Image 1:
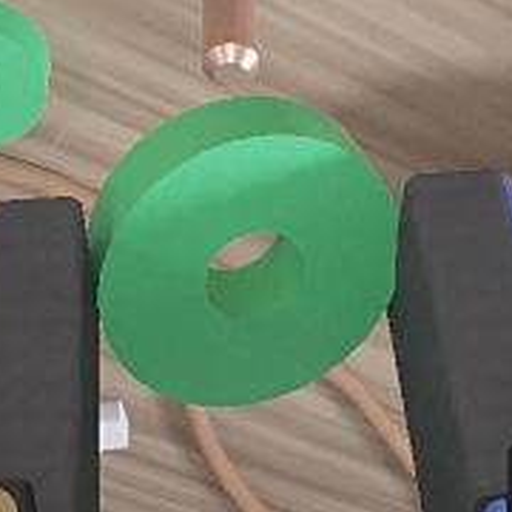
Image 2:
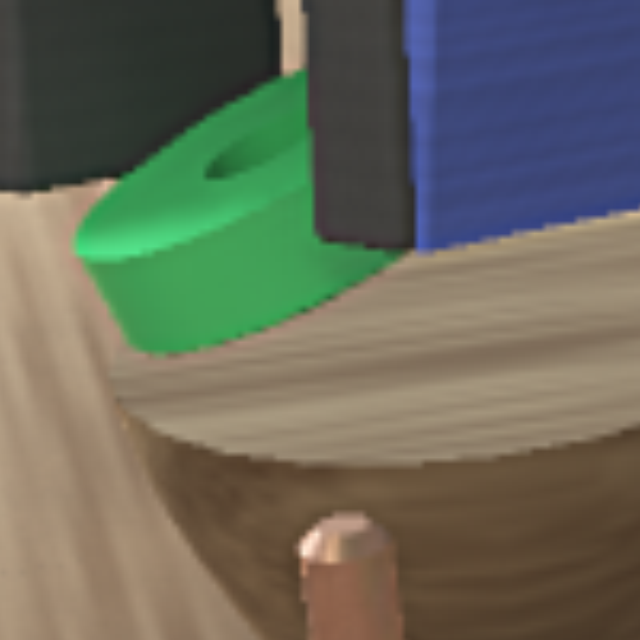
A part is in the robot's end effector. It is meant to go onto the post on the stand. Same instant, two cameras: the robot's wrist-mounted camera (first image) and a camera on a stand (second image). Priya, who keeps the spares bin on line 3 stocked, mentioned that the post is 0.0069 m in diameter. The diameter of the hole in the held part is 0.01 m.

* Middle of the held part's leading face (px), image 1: x=233, y=228
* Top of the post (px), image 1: x=230, y=74
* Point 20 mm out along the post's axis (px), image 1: x=233, y=207
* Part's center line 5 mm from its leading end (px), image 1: x=246, y=257
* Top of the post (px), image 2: x=342, y=525
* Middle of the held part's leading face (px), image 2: x=319, y=239
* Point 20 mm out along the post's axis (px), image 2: x=308, y=266
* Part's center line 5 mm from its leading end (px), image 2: x=286, y=179
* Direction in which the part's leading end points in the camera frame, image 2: [0.44, 0.80, 0.40]
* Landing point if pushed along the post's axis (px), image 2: x=356, y=518
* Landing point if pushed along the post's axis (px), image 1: x=230, y=82
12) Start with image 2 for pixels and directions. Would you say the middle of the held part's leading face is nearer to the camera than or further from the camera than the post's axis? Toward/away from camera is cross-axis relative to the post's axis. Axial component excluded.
Further
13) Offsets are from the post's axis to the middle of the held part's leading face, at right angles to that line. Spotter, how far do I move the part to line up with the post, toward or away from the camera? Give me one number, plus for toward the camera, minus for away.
+1 mm
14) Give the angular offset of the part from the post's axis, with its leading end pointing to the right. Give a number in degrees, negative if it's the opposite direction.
21
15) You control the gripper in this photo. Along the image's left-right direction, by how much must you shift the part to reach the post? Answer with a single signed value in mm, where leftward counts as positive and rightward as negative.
+1 mm
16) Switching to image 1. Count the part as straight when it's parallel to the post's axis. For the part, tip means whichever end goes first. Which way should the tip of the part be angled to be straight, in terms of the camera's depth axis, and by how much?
Toward the camera, 15°
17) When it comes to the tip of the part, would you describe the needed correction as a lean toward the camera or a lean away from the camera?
Toward
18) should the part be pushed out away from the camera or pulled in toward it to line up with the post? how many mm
pulled in toward the camera, 1 mm
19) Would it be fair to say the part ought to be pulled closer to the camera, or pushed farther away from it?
pulled
